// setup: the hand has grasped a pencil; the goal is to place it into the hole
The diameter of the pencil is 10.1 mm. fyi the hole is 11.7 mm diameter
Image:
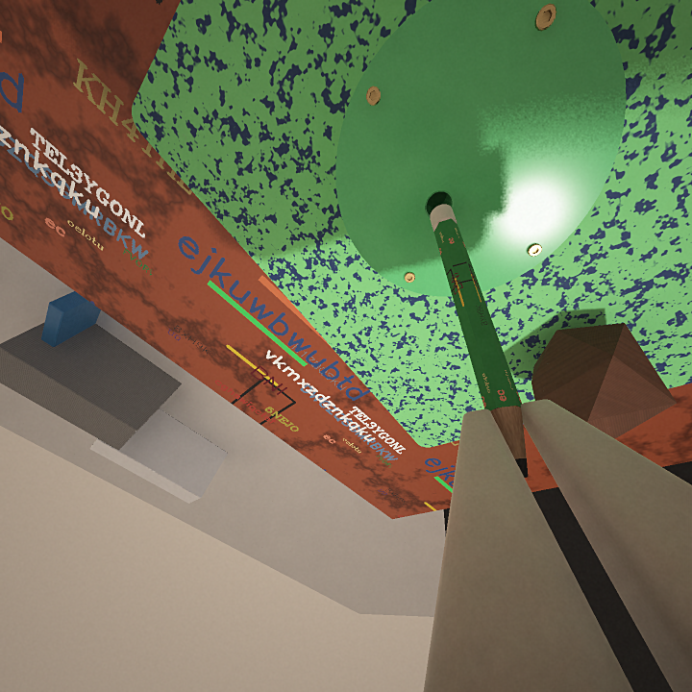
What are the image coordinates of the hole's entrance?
(439, 205)
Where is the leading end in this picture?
(440, 213)
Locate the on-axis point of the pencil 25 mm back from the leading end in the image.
(452, 249)
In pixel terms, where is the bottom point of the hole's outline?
(436, 218)
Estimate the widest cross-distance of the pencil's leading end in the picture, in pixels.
20
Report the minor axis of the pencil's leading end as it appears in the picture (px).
14
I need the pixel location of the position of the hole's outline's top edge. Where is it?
(441, 191)
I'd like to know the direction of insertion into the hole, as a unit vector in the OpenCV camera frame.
[0.20, -0.58, 0.79]
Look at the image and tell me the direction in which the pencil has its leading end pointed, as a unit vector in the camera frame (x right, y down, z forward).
[-0.03, -0.86, 0.51]
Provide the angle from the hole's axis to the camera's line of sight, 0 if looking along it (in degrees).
11
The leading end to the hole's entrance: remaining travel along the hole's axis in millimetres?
Unclear when looking along the axis: roughly 0 to 13 mm. A side view would settle it.
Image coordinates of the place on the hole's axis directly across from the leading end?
(439, 207)
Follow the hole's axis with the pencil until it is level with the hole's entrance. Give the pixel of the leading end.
(440, 211)
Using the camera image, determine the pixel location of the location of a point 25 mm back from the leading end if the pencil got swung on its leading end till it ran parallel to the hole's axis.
(445, 226)
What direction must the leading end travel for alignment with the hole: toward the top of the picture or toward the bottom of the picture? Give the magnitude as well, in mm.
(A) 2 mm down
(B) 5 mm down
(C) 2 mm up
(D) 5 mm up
C
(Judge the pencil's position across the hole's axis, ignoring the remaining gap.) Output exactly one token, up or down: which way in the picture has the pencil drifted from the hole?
down
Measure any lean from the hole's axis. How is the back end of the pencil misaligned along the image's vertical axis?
Tilted down
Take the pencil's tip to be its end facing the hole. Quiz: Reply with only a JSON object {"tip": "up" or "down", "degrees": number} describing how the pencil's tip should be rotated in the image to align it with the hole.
{"tip": "down", "degrees": 23}
